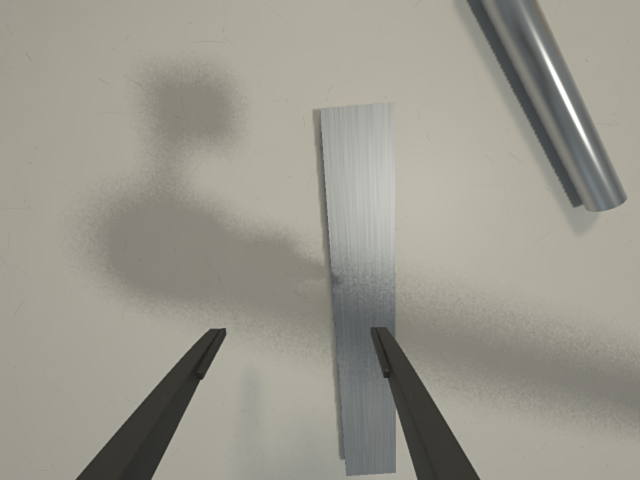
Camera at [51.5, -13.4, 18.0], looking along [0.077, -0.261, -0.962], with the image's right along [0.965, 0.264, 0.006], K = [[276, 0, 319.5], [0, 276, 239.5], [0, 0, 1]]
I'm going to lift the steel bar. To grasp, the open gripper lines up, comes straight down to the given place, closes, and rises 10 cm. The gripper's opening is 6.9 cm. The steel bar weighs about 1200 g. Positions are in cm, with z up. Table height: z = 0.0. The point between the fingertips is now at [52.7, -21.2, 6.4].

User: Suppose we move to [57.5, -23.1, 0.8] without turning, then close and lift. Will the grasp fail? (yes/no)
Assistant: no
